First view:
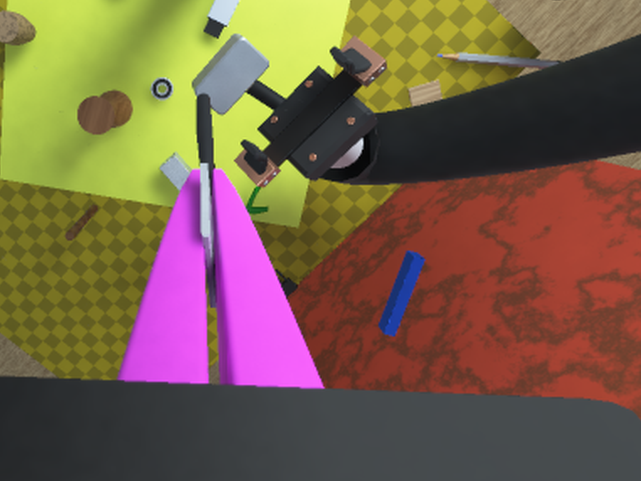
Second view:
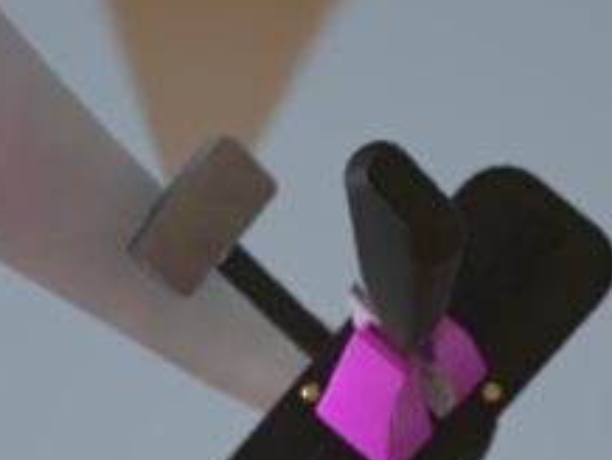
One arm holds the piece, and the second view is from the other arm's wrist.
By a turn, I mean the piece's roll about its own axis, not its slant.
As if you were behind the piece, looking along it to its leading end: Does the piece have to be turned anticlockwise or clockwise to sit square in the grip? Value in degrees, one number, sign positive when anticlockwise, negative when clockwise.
-7
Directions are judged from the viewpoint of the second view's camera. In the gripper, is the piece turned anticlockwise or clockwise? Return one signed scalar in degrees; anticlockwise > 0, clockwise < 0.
-7
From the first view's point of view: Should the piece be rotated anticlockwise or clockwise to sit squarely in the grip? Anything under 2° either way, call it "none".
Clockwise
